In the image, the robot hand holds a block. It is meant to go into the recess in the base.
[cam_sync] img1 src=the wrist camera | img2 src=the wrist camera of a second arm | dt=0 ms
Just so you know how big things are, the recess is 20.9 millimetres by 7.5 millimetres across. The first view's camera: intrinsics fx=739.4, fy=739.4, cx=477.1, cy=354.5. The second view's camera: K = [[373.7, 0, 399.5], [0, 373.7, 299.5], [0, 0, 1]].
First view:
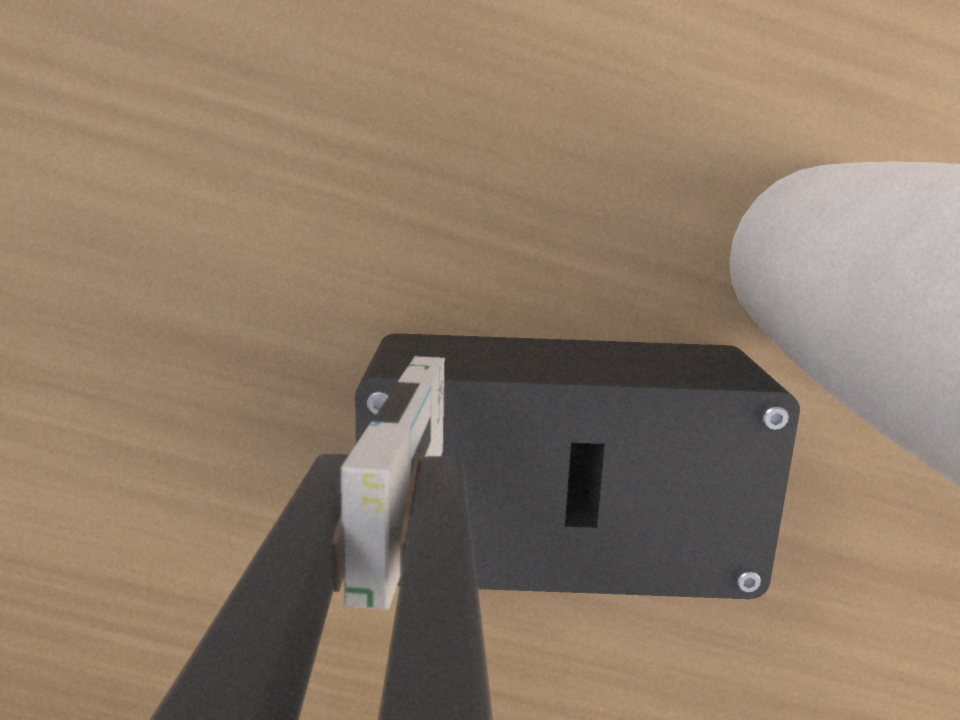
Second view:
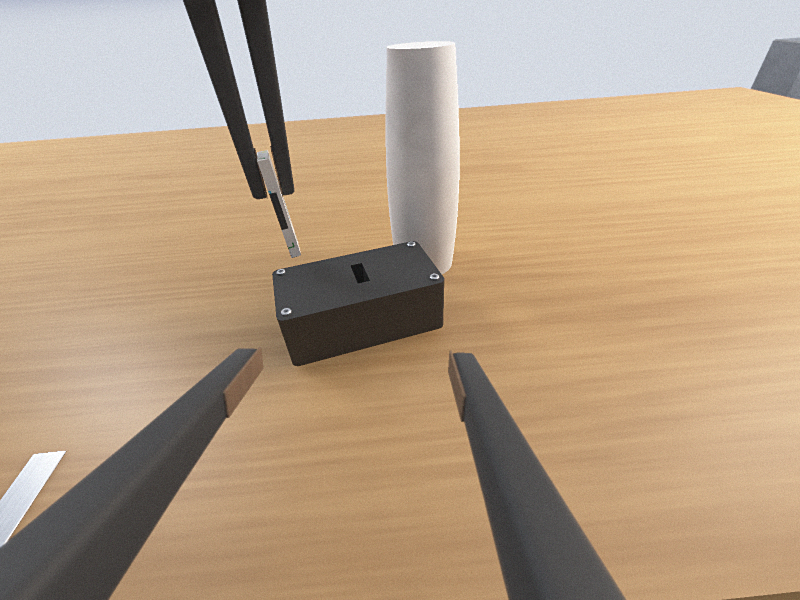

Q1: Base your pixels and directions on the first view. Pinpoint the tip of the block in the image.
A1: [429, 403]
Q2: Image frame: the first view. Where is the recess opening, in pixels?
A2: [584, 486]
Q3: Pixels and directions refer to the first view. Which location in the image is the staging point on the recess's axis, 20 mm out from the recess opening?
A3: [596, 532]
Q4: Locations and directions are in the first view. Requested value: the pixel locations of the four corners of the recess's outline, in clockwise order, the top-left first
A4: [571, 442], [604, 443], [597, 527], [564, 526]
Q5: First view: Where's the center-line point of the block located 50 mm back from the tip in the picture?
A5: [376, 515]
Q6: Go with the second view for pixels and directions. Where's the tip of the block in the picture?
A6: [295, 250]
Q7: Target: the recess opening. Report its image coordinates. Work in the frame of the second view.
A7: [359, 272]
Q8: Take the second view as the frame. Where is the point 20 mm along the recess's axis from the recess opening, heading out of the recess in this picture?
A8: [355, 244]
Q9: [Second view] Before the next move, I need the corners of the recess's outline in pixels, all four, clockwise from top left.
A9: [350, 265], [361, 262], [370, 280], [357, 283]
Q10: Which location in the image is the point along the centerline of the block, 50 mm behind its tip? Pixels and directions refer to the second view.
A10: [267, 168]
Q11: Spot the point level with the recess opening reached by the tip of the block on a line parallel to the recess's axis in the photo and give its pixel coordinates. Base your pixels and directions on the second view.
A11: [299, 265]
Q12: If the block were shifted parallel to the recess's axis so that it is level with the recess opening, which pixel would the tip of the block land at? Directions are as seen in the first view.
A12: [433, 384]
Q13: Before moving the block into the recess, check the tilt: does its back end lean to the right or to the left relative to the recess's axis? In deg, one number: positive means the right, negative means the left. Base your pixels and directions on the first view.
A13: -3.3
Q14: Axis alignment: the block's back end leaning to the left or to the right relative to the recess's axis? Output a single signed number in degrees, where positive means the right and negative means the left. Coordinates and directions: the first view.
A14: -3.3
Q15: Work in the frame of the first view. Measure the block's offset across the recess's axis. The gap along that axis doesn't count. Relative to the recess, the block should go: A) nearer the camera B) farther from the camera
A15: B
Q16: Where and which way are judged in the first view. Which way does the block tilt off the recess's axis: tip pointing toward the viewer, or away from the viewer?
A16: away
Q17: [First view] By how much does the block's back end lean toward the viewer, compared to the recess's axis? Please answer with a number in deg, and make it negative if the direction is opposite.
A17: +3.5
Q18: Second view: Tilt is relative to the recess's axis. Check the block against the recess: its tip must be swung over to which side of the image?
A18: Left
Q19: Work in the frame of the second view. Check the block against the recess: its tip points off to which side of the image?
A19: Right
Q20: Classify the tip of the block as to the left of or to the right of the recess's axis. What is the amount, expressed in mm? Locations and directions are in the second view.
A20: left, 35.5 mm
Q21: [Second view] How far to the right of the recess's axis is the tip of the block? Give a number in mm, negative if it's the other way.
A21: -35.5
